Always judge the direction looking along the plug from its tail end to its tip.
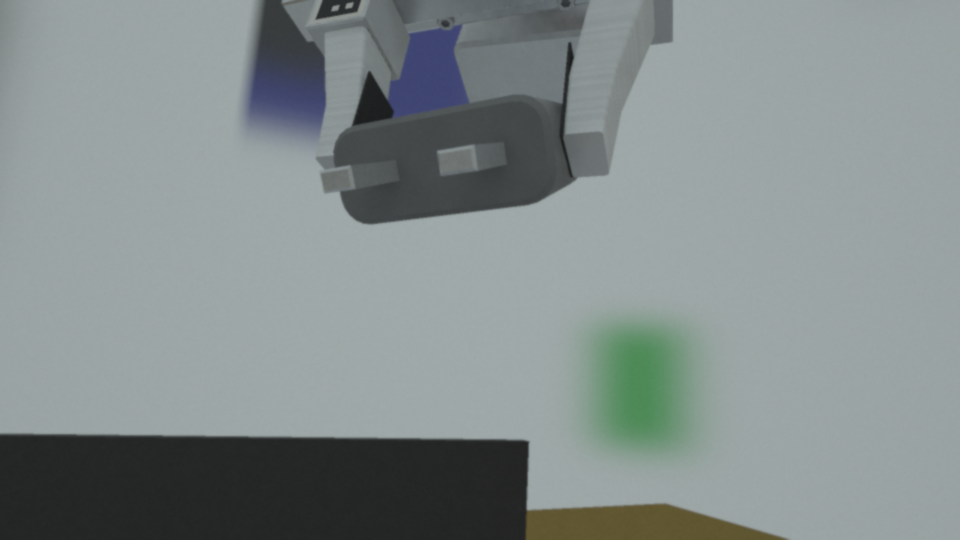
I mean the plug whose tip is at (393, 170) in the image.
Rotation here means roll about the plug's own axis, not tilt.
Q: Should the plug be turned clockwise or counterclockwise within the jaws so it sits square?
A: counterclockwise
